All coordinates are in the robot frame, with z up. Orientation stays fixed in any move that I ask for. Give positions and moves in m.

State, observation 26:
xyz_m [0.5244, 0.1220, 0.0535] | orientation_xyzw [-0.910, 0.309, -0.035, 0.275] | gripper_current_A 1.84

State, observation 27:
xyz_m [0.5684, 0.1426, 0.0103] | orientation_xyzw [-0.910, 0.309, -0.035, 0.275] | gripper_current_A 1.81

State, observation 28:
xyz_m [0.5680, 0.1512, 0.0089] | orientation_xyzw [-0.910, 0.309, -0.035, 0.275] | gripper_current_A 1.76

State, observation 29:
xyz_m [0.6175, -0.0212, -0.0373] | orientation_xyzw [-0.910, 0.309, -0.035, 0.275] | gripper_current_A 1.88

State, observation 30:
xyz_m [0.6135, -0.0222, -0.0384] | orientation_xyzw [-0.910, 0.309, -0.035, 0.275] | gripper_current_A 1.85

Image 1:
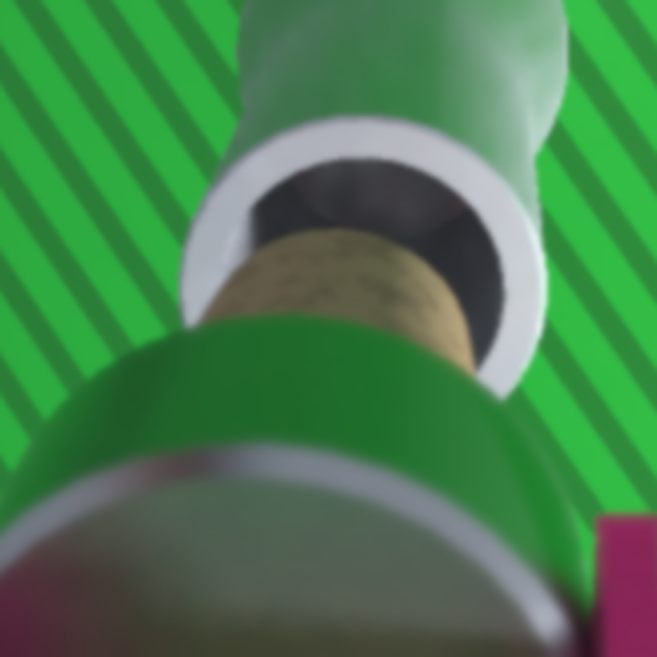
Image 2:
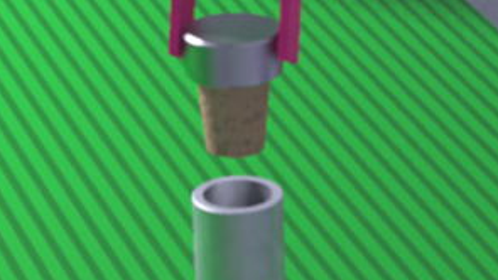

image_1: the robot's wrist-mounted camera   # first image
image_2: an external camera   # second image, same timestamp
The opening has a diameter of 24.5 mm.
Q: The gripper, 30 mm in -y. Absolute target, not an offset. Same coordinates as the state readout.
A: [0.6135, -0.0522, -0.0384]
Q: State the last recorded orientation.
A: [-0.910, 0.309, -0.035, 0.275]
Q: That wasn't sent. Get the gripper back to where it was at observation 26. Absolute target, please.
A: [0.5244, 0.1220, 0.0535]
